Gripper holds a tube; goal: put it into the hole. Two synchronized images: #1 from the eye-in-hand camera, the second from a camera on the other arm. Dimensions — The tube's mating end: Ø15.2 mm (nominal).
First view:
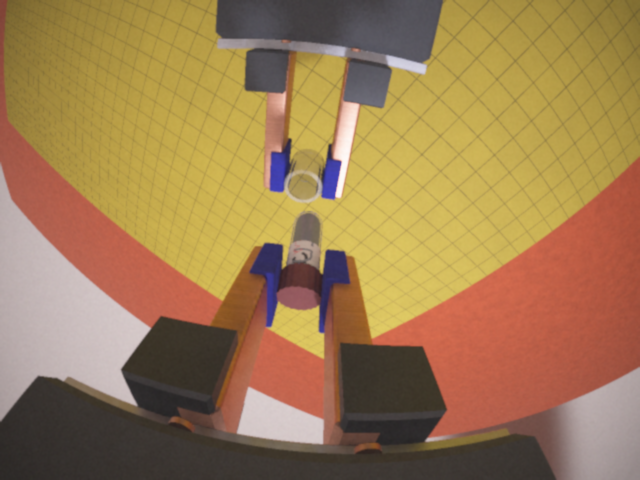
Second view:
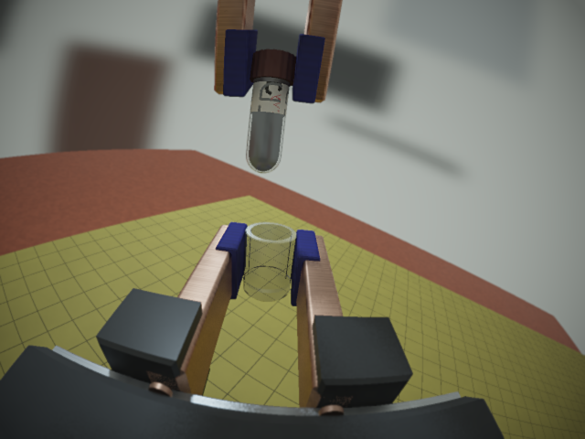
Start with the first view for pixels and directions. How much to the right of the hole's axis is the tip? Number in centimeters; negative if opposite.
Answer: +0.6
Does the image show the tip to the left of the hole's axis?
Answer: No
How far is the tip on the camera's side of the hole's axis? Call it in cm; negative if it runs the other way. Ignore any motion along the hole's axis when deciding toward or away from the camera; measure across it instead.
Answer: 0.0
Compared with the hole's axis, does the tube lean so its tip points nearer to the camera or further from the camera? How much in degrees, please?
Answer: Nearer, 4.2°
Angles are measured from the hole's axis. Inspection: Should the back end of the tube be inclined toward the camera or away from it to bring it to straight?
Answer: The back end should be inclined 4.2° toward the camera.
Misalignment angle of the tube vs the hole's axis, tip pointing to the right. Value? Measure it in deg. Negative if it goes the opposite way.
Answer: -0.7
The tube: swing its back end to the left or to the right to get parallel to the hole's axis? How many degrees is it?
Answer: Left, 0.7°
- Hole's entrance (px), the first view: (302, 187)
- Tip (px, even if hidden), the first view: (309, 215)
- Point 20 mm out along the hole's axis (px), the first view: (298, 206)
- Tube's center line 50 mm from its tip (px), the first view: (298, 296)
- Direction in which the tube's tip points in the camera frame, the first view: [0.06, -0.73, 0.68]
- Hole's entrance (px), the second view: (271, 231)
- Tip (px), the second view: (262, 172)
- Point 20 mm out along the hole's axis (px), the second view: (275, 188)
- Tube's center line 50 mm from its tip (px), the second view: (274, 59)
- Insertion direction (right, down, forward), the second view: [-0.12, 0.94, 0.33]
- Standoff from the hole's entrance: 2.6 cm
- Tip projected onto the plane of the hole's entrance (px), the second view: (257, 229)
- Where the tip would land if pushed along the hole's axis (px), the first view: (313, 189)
